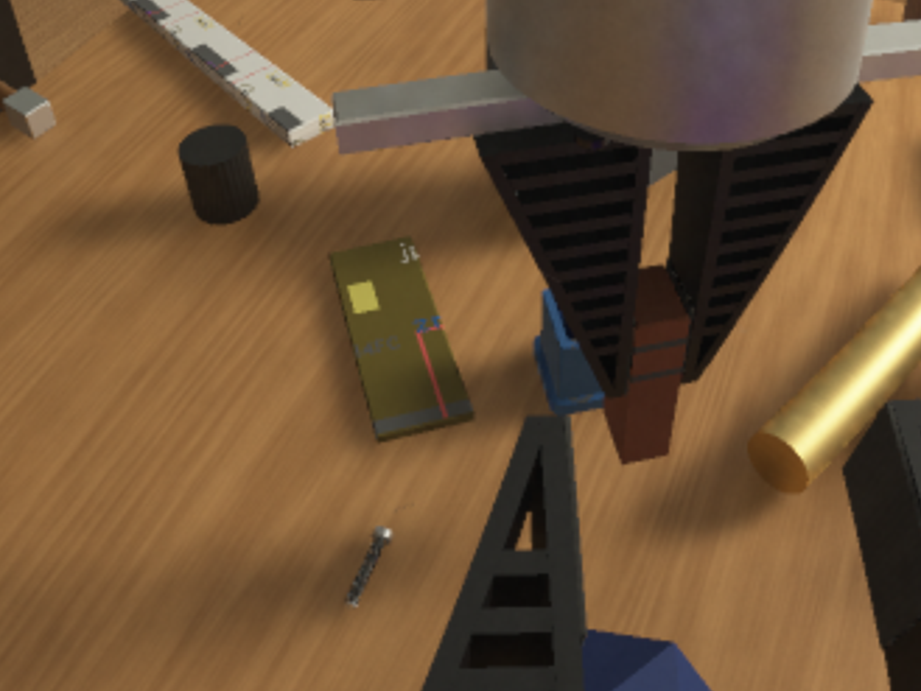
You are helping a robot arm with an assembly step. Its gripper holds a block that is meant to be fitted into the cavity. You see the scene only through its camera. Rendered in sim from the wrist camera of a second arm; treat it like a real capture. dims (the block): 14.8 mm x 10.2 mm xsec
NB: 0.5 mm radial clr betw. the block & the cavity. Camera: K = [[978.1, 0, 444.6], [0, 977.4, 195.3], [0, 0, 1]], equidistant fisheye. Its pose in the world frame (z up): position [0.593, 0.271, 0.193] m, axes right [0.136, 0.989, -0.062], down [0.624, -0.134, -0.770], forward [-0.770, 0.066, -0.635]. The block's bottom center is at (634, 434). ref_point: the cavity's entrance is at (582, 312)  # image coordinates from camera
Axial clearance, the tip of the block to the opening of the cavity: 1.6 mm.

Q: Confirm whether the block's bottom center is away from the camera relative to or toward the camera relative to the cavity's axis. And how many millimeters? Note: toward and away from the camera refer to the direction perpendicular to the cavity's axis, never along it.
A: toward, 36.0 mm

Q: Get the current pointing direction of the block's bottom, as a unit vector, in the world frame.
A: [0.01, 0.01, -1.00]

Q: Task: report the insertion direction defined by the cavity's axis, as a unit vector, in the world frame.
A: [0.00, 0.00, -1.00]

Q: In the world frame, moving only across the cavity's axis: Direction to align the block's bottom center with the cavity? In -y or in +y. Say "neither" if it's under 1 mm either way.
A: -y

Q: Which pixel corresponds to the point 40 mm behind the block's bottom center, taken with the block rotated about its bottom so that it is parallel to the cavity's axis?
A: (651, 304)

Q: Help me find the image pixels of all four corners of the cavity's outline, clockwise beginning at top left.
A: (551, 294), (595, 286), (613, 332), (567, 340)

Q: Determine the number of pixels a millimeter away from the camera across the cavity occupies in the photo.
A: 3.0

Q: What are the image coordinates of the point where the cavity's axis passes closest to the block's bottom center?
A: (582, 308)

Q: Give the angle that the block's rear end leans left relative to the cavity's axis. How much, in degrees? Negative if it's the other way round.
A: 0

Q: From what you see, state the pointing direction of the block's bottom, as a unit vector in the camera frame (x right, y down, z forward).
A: [0.07, 0.77, 0.63]

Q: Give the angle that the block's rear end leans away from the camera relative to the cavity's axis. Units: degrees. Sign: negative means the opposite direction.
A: 0

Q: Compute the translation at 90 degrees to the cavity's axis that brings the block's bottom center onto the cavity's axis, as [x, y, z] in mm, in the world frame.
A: [-38.7, -2.3, 0.0]

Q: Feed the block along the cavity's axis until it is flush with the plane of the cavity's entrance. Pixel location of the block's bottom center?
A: (634, 438)
